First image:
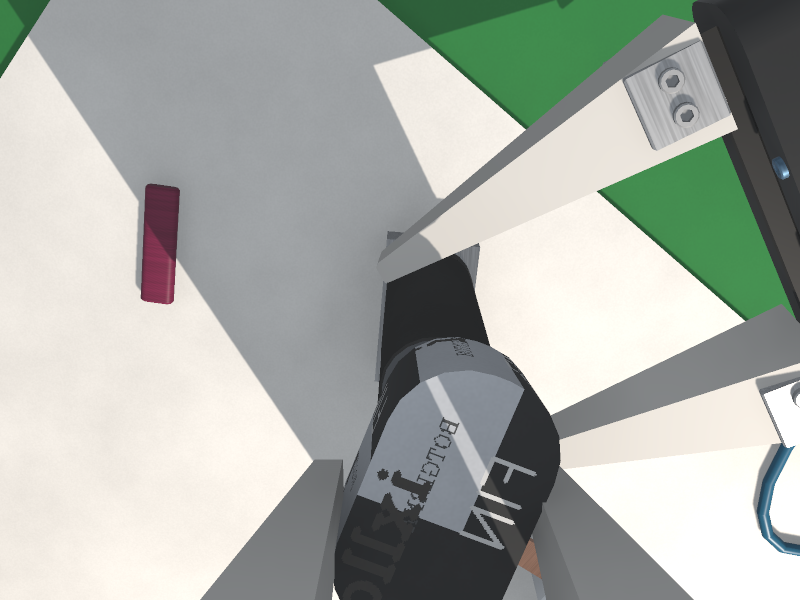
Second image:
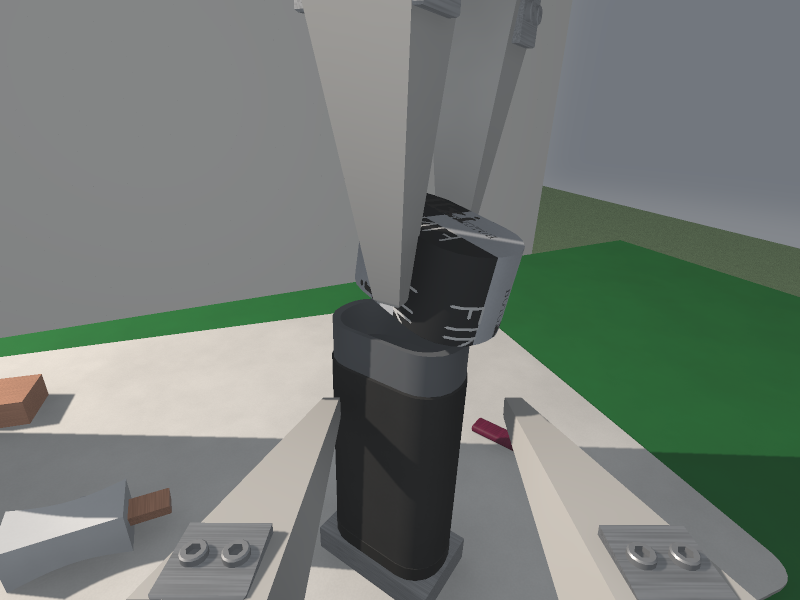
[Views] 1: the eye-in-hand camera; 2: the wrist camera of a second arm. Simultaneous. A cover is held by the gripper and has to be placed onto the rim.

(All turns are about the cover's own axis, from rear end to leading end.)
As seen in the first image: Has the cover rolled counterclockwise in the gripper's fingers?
No
